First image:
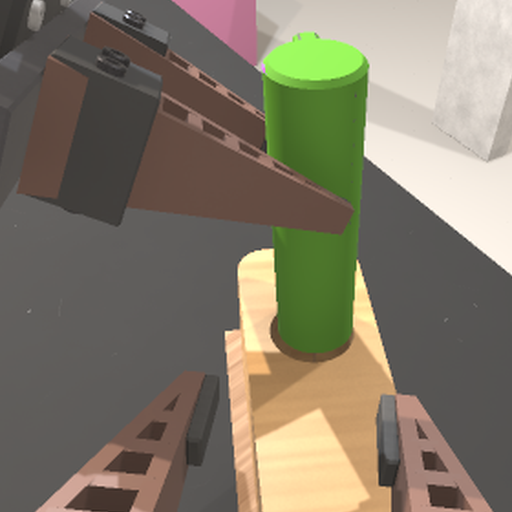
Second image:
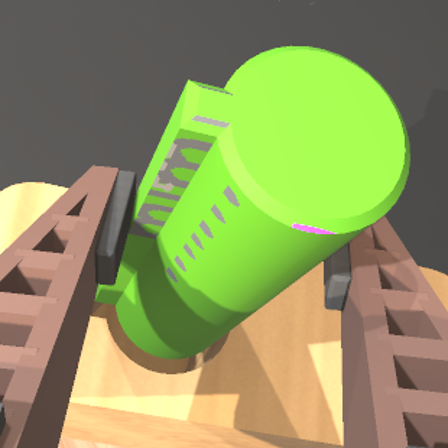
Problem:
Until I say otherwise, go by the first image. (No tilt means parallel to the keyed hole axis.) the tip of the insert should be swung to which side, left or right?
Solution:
left
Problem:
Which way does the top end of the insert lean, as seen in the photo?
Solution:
Left
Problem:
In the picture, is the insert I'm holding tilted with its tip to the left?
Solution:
No
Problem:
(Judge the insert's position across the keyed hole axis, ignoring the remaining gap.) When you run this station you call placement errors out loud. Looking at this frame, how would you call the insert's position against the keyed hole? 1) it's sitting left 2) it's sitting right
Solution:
2
